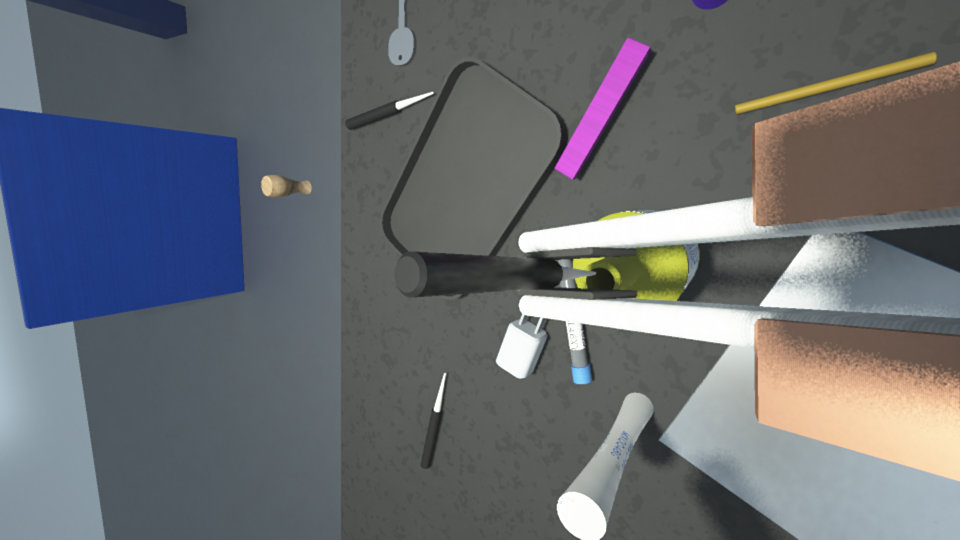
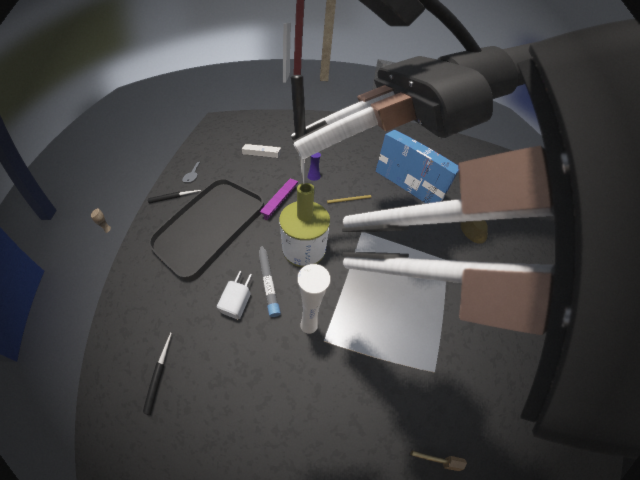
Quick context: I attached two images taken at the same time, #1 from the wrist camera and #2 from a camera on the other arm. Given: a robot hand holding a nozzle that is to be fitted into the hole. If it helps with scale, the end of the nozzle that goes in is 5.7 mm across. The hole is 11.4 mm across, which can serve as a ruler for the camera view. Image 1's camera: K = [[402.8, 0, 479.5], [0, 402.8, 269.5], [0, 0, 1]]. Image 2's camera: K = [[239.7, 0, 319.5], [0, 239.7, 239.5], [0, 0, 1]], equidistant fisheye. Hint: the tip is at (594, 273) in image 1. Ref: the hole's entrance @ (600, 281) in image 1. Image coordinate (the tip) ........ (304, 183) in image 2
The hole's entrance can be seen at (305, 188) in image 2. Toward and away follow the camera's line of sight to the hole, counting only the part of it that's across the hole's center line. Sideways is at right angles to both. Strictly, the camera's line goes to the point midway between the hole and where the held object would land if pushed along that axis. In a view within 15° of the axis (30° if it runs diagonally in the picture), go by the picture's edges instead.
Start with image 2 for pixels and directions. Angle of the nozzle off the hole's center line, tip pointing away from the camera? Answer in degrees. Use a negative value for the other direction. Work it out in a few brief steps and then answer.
If it were straight, the nozzle would be seen about 50° from end-on
It's seen about 57° from end-on
Its rear end leans 57 - 50 = 7° further from the camera, so its tip points nearer to the camera
So: -7
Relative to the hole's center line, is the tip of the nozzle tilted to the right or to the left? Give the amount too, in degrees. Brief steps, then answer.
Tip at (304, 183)
50 mm back along its center line: (300, 132)
If it were straight, that would be at (305, 135)
The difference has a component of 5.5 px to the left
At about 1.26 px/mm, that's 5.5 / 1.26 = 4.4 mm
Its rear end leans asin(4.4 / 50) = 5° that way, so its tip points to the right
So: Right, 5°
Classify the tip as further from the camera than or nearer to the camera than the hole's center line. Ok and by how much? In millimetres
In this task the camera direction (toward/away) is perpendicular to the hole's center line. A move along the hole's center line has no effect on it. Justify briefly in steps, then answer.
Image 2: tip at (304, 183), hole at (305, 188)
Image 1: tip at (594, 273), hole at (600, 281)
Let g be the gap along the axis, d the offset away from image 2's camera, and s the offset to the right in image 2
s ≈ -1.8 mm
In image 2 it looks 4.1 mm out along the axis: 0.75 g + 0.66 d = 4.1
In image 1 it looks 0.2 mm out along the axis: 0.33 g - 0.58 d - 0.74 s = 0.2
Solving: g = 2.5 mm, d = 3.4 mm
So: Further, 3.4 mm
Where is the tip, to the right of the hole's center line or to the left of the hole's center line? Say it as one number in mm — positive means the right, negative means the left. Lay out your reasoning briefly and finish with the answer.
Tip at (304, 183), hole at (305, 188)
Gap along the axis ≈ 2.4 mm
Pushed straight in, it lands at (303, 185)
Its miss has a component of 2.0 px to the left
Scale that way ≈ 1.09 px/mm
Offset = 2.0 / 1.09 = 1.8 mm
So: -1.8
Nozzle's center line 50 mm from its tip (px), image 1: (529, 273)
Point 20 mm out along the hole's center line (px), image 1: (583, 291)
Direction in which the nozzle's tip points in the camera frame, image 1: [0.60, 0.00, 0.80]
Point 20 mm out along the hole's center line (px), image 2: (306, 170)
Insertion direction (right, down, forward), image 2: [-0.07, 0.59, 0.80]
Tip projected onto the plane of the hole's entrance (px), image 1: (596, 272)
